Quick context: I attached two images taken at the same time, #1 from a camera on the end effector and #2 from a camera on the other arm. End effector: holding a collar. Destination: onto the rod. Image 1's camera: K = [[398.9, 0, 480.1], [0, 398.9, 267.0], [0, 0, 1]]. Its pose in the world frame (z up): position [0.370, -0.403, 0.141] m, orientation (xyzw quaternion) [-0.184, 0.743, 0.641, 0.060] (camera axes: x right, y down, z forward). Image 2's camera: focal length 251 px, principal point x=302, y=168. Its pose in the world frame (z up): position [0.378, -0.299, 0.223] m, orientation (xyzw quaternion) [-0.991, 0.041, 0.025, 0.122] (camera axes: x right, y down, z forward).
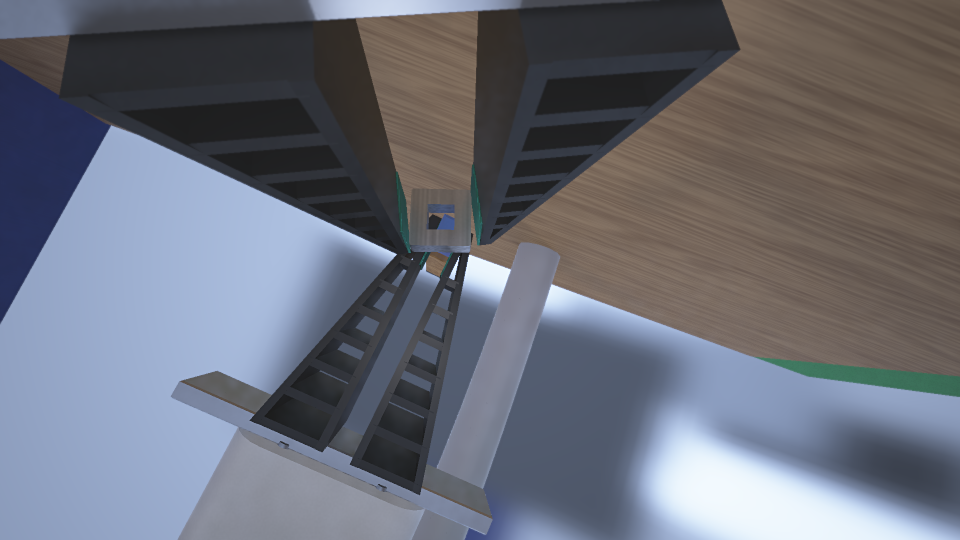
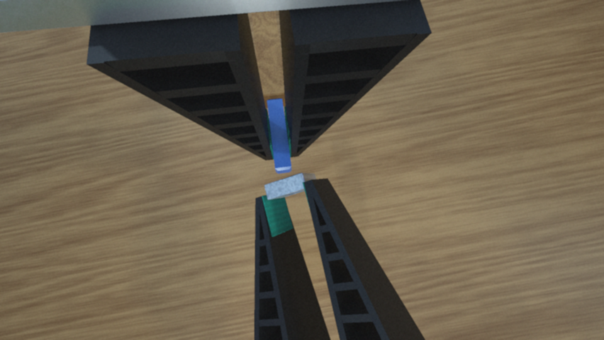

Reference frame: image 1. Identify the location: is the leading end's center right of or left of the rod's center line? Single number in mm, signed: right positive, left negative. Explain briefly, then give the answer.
Leading end at x=441, y=224, rod at x=450, y=227
Gap along the axis ≈ 4.3 mm
Pushed straight on, it lands at x=441, y=227
Its miss has a component of 8.9 px left
Scale that way ≈ 2.97 px/mm
Offset = 8.9 / 2.97 = 3.0 mm
Final answer: -3.0
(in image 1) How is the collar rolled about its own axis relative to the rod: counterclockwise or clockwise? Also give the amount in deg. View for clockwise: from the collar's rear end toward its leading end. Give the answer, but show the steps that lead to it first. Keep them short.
Across its leading end, its midline runs from x=412, y=224 to x=470, y=225
Matched to the rod, that would run from x=415, y=213 to x=468, y=236
So it's rolled about 24° counterclockwise
Final answer: counterclockwise, 24°
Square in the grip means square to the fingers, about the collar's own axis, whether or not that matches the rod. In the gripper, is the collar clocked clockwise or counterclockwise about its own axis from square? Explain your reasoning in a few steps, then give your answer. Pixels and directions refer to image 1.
Across its leading end, its midline runs from x=412, y=224 to x=470, y=225
Square in the fingers, that would run from x=412, y=228 to x=470, y=221
So it's rolled about 8° clockwise
Final answer: clockwise
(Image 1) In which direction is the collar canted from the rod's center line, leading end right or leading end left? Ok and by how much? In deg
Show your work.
Leading end at x=441, y=224
10 mm back along its center line: x=440, y=212
If it were straight, that would be at x=442, y=217
The difference has a component of 2.5 px left
At about 3.32 px/mm, that's 2.5 / 3.32 = 0.8 mm
Its rear end leans asin(0.8 / 10) = 5° that way, so its leading end points right
Final answer: right, 5°
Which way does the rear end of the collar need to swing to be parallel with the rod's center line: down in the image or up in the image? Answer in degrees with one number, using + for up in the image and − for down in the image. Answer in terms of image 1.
-9
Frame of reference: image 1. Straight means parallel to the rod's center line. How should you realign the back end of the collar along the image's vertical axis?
Tilt it down
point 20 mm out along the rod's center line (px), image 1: x=453, y=212
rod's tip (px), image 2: x=283, y=171
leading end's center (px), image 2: x=290, y=179
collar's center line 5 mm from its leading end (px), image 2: x=293, y=189
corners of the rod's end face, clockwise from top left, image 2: x=277, y=170, x=289, y=169, x=289, y=172, x=278, y=173
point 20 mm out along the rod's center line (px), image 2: x=289, y=214
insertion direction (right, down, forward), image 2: [-0.14, -0.96, 0.26]
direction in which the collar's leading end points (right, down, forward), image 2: [-0.27, -0.95, 0.14]
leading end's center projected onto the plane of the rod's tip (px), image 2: x=289, y=170
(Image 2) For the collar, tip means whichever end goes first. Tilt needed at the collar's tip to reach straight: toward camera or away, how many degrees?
Away, 6°
